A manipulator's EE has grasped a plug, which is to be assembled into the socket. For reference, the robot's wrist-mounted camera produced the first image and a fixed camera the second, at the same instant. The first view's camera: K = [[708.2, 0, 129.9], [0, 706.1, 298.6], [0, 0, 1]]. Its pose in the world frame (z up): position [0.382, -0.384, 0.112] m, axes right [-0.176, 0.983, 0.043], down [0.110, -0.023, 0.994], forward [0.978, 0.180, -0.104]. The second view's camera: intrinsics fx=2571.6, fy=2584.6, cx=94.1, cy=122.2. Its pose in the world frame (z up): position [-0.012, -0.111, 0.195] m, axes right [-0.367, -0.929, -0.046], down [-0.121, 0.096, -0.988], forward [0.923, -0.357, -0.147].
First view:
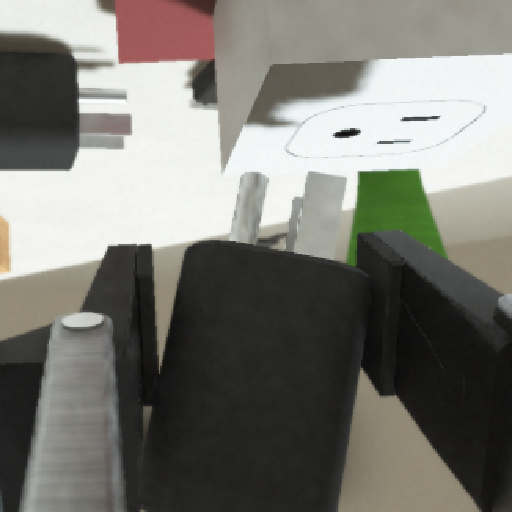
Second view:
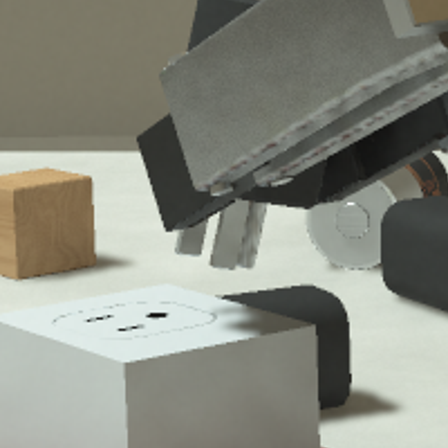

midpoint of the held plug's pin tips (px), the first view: [289, 181]
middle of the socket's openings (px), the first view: [378, 132]
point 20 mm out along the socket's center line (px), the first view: [387, 238]
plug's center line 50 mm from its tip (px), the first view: [235, 472]
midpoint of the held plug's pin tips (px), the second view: [222, 264]
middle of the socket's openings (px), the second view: [134, 319]
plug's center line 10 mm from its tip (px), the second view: [232, 219]
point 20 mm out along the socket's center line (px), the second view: [130, 229]
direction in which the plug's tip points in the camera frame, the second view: [-0.21, 0.98, 0.07]
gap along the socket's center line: 11 mm
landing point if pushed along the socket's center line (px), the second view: [224, 311]
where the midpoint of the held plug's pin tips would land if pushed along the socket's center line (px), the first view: [285, 122]
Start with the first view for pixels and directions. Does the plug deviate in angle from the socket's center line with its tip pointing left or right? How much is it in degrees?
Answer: right, 13°
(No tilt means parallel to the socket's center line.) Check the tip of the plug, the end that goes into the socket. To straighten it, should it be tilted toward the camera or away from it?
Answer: Toward the camera
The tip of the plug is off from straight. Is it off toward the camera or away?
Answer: away
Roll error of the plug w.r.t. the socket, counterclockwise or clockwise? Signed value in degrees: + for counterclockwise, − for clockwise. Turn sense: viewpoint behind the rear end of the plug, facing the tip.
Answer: +3
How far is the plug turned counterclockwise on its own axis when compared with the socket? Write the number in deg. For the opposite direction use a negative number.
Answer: +3
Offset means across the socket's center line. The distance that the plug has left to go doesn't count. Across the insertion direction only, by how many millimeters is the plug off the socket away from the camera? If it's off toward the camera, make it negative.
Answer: -12 mm
